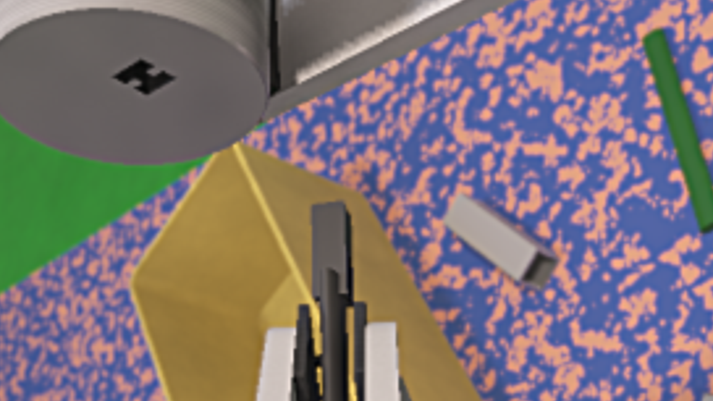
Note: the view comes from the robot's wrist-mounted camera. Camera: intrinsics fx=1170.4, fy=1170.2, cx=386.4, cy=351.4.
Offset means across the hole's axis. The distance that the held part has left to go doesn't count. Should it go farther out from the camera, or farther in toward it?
Farther in toward the camera, 28.5 mm.
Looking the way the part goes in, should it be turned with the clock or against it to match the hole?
Against it
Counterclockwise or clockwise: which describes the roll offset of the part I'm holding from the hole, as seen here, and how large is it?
Clockwise, 28°.
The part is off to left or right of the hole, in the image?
Right
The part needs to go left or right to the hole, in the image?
Left
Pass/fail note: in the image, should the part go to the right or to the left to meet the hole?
To the left
